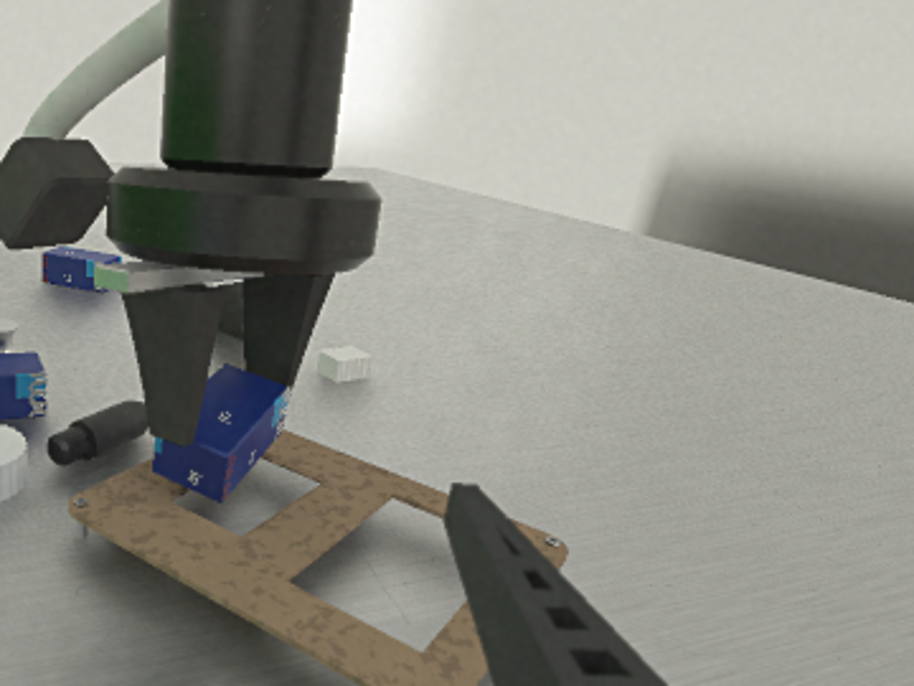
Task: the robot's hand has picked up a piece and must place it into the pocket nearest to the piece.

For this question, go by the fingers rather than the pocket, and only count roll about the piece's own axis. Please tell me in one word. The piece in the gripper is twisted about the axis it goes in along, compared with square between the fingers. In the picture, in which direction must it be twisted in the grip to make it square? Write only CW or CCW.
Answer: CW
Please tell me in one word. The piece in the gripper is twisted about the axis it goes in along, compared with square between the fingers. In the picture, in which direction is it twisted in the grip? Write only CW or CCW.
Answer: CCW
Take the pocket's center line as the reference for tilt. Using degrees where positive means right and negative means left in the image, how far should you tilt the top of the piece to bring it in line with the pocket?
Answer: -2°
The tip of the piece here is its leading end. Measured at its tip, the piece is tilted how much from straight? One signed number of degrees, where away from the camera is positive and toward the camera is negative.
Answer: +12°
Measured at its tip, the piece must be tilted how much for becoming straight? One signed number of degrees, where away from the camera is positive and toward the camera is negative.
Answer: -12°
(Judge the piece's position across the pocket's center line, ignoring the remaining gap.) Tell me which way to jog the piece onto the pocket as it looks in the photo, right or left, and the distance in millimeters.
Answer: Right, 11 millimeters
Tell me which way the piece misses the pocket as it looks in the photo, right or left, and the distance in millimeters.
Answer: Left, 11 millimeters
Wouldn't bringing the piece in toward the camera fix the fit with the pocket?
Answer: Yes
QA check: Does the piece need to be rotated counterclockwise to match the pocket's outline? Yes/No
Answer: No
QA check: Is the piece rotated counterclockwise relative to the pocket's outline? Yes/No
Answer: Yes
